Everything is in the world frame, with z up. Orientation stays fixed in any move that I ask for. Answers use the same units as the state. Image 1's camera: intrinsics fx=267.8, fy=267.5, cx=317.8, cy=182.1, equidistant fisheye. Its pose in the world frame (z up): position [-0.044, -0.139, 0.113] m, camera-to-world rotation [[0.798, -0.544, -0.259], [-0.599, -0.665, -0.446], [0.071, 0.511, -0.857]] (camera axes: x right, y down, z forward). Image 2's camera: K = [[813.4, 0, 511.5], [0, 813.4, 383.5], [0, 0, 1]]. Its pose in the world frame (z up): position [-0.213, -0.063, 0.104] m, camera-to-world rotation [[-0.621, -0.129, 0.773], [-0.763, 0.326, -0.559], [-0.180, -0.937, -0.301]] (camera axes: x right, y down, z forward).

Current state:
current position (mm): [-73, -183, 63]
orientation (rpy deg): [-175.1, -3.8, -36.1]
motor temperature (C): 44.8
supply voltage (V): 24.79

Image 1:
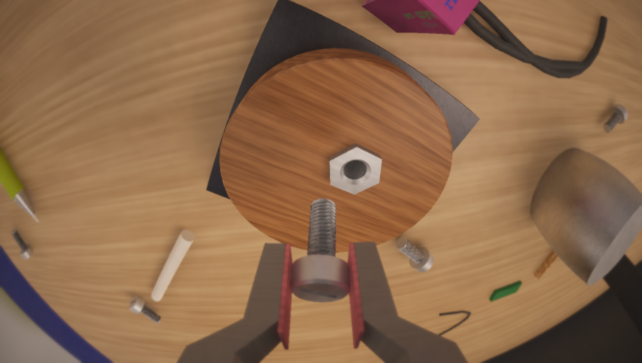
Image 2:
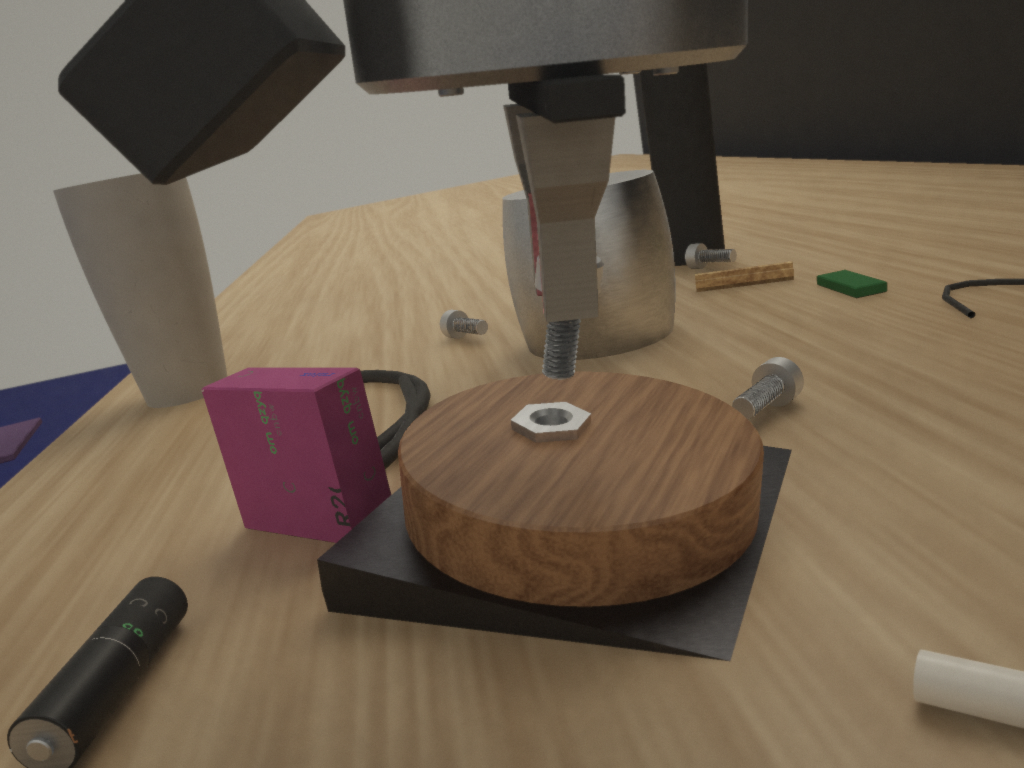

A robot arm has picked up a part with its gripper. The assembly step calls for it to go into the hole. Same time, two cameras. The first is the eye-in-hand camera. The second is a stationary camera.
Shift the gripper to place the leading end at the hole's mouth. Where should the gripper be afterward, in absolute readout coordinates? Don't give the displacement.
[-61, -188, 48]
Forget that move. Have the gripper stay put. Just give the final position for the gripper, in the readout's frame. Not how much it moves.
[-73, -183, 63]
